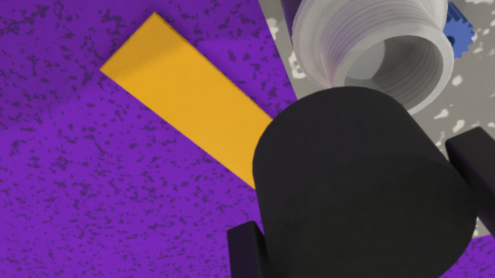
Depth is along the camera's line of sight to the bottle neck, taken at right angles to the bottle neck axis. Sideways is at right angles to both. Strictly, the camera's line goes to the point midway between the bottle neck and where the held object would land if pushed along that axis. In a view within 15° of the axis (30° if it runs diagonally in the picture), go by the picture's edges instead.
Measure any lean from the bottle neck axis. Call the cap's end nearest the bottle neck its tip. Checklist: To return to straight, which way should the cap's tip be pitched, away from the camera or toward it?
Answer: The tip should be pitched 8° toward the camera.
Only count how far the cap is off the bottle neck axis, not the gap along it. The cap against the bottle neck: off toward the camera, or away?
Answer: toward the camera
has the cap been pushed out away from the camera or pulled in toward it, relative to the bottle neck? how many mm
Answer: pulled in toward the camera, 12 mm
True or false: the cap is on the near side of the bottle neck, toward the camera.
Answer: True
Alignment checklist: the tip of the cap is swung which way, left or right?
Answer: left
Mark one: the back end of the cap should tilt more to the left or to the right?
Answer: left
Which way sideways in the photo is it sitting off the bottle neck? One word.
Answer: left
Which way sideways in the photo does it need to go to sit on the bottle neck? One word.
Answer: right
